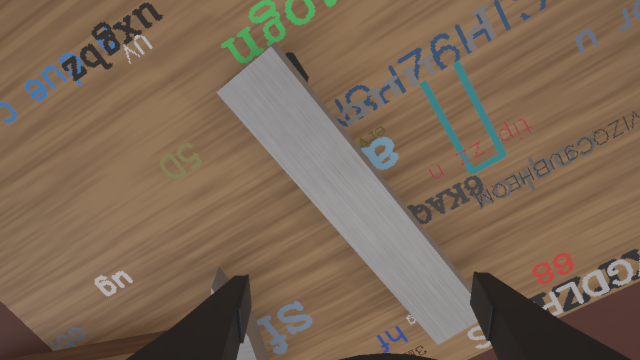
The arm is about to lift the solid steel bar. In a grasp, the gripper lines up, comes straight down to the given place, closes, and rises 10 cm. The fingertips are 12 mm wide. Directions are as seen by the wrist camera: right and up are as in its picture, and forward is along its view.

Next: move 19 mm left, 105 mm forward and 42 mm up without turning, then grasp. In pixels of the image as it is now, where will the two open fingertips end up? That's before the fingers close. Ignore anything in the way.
(243, 166) and (373, 164)

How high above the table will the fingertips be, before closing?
12 mm

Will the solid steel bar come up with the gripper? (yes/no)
no

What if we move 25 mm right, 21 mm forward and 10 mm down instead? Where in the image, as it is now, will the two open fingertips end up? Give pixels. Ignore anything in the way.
(329, 305) and (523, 303)

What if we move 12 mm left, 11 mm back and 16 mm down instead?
(202, 355) and (441, 353)

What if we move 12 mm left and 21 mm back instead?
(196, 308) and (453, 305)

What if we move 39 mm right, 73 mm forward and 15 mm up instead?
(357, 221) and (505, 219)

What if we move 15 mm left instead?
(203, 290) and (423, 287)

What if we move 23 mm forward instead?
(258, 275) and (450, 273)

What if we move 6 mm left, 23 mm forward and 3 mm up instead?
(243, 267) and (435, 264)
